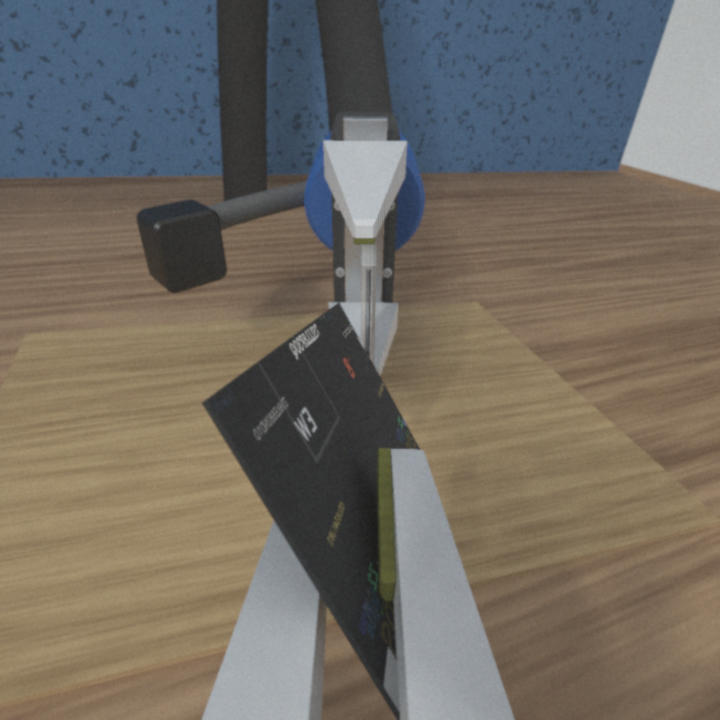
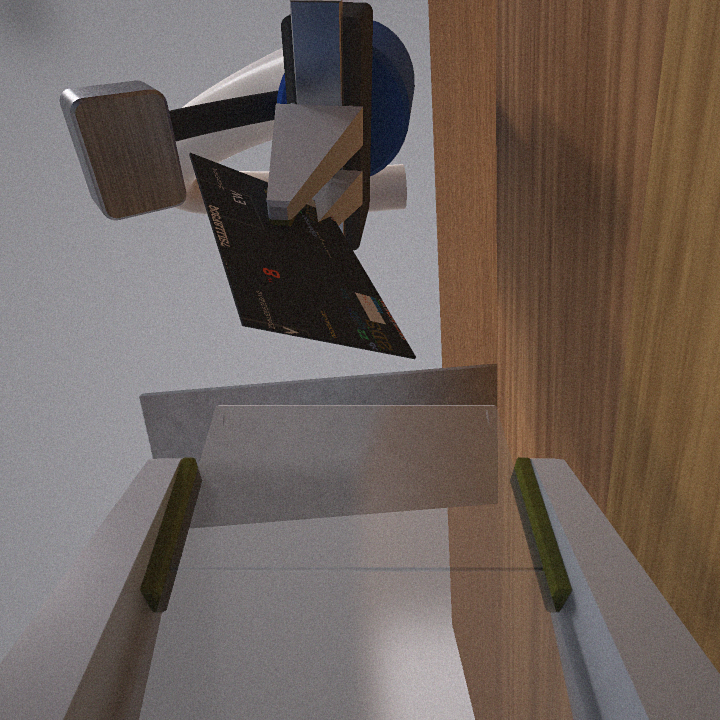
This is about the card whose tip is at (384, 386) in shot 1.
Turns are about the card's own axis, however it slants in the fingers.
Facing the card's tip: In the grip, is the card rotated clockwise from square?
Yes
